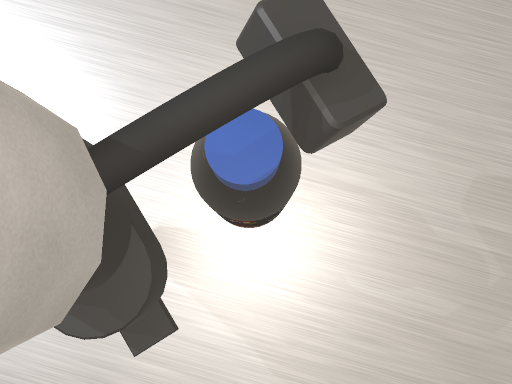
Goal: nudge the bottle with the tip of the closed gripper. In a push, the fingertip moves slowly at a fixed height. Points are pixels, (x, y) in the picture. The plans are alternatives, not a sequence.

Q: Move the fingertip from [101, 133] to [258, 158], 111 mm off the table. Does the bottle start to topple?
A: Yes.

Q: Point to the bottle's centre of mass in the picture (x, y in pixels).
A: [247, 175]

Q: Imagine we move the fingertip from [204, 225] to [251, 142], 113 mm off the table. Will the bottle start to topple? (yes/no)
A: yes
